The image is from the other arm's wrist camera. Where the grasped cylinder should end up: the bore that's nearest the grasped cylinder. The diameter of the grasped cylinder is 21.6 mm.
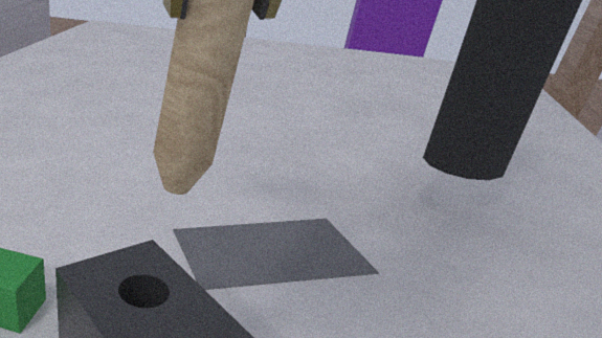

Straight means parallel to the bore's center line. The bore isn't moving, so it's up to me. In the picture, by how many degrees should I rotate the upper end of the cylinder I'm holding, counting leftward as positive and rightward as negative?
6°
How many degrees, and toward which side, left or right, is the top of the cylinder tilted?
6 degrees, right
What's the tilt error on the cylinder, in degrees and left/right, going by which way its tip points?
6° left
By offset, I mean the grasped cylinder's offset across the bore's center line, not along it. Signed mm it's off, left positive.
-9.2 mm
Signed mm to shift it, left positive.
9.2 mm
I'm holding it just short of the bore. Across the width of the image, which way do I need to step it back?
To the left.
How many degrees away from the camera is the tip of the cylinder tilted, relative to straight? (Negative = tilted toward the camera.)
-2°
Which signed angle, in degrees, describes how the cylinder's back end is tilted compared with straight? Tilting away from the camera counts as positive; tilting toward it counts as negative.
+2°
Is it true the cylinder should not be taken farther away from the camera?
No
